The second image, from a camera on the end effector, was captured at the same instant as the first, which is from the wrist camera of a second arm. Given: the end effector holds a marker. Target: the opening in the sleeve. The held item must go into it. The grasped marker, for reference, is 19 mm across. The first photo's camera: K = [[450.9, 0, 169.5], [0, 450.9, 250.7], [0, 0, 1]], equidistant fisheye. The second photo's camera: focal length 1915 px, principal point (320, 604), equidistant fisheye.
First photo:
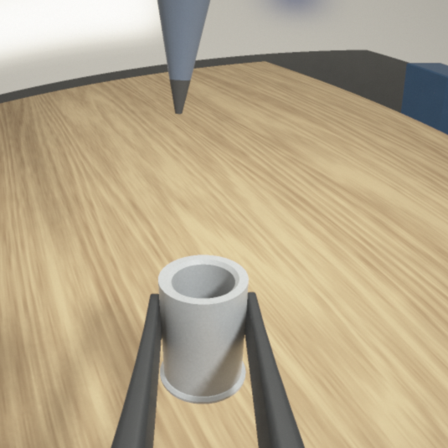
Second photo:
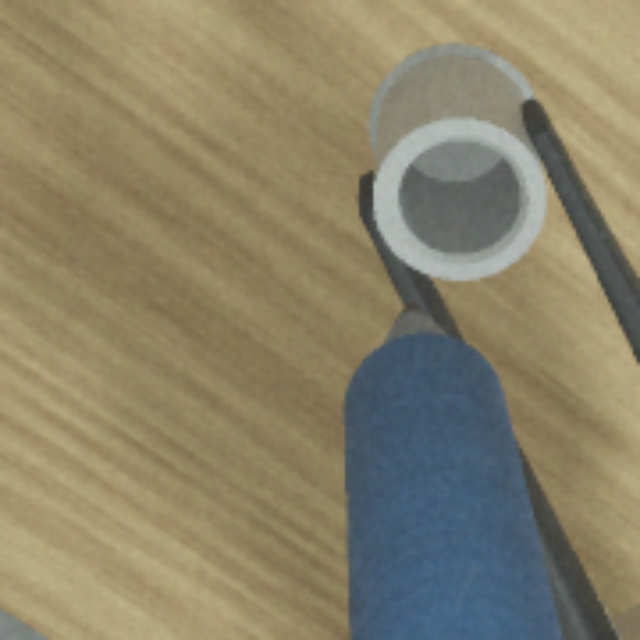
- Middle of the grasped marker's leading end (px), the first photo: (178, 113)
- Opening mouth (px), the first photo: (203, 277)
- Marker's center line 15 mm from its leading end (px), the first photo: (180, 58)
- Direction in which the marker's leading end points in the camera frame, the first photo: [-0.04, 0.89, 0.45]
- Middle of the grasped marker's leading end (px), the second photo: (410, 308)
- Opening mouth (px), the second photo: (459, 200)
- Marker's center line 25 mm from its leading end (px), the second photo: (419, 372)
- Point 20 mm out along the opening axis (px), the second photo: (463, 245)
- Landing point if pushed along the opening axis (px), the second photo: (410, 189)
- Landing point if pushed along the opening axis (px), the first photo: (183, 268)

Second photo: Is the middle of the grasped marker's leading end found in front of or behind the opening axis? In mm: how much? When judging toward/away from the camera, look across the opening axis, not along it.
2 mm in front

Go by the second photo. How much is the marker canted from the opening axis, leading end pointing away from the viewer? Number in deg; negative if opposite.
5

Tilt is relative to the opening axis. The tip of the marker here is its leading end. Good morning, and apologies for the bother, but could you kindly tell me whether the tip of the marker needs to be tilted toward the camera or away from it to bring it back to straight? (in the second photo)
Toward

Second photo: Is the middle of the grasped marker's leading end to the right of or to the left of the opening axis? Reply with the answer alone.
Left

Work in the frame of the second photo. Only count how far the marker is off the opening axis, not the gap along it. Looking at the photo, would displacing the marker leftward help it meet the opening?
No

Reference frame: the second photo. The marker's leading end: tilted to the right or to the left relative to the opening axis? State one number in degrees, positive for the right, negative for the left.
-3

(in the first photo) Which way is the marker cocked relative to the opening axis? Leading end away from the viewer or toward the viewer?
Toward
